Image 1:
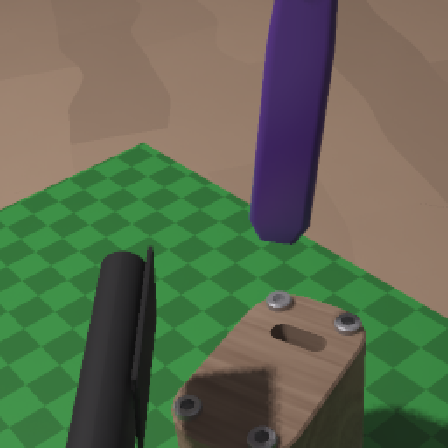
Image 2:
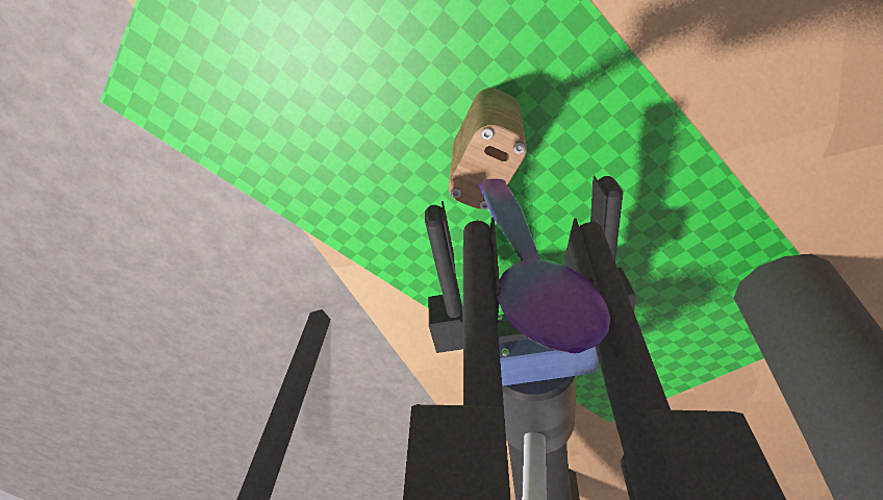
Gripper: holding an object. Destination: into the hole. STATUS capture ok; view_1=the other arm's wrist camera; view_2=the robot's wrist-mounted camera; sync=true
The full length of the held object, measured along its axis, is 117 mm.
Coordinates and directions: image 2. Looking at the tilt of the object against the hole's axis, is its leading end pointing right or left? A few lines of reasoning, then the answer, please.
Leading end at [491, 181]
50 mm back along its center line: [513, 226]
If it were straight, that would be at [493, 251]
The difference has a component of 21.5 px right
At about 2.76 px/mm, that's 21.5 / 2.76 = 7.8 mm
Its rear end leans asin(7.8 / 50) = 9° that way, so its leading end points left
=> Left
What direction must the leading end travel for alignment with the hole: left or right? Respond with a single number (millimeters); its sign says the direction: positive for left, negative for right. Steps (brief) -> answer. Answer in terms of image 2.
Leading end at [491, 181], hole at [496, 153]
Gap along the axis ≈ 26.6 mm
Pushed straight in, it lands at [490, 153]
Its miss has a component of 6.7 px left
Scale that way ≈ 2.0 px/mm
Offset = 6.7 / 2.0 = 3.4 mm
=> -3.4
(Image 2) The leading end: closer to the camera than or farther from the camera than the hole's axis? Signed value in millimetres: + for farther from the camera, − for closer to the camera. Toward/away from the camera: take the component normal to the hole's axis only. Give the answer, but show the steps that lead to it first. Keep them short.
Image 2: leading end at [491, 181], hole at [496, 153]
Image 1: leading end at [277, 240], hole at [298, 337]
Let g be the gap along the axis, d the offset away from image 2's camera, and s the offset to the right in image 2
s ≈ -3.3 mm
In image 2 it looks 12.0 mm out along the axis: 0.47 g + 0.88 d + 0.01 s = 12.0
In image 1 it looks 19.7 mm out along the axis: 0.73 g - 0.68 d - 0.01 s = 19.7
Solving: g = 26.5 mm, d = -0.5 mm
=> -0.5
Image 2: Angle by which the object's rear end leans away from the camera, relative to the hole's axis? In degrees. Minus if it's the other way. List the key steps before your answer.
Leading end at [491, 181]
50 mm back along its center line: [513, 226]
If it were straight, that would be at [493, 251]
The difference has a component of 21.5 px closer to the camera
At about 2.14 px/mm, that's 21.5 / 2.14 = 10.0 mm
Its rear end leans asin(10.0 / 50) = 12° that way, so its leading end points farther from the camera
=> -12
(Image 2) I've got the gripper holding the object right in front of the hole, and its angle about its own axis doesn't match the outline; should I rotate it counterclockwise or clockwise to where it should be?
Rotate it 25° clockwise.
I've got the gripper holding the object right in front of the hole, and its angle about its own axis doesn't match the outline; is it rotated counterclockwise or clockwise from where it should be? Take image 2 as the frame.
It's rotated 25° counterclockwise from where it should be.
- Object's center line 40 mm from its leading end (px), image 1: [302, 34]
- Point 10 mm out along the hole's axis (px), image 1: [297, 303]
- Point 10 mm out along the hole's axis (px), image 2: [497, 163]
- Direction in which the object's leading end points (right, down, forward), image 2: [-0.08, -0.46, 0.88]
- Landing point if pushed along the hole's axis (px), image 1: [283, 336]
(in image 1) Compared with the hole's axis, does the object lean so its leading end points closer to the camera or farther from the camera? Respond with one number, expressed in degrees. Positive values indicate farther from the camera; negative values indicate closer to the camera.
-11
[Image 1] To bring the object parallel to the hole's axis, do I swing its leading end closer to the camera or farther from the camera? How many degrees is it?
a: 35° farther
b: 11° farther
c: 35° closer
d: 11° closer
b
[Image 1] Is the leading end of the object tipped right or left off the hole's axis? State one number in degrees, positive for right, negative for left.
-9
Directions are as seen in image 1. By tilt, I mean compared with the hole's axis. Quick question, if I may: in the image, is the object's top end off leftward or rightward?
It is off 9° rightward.
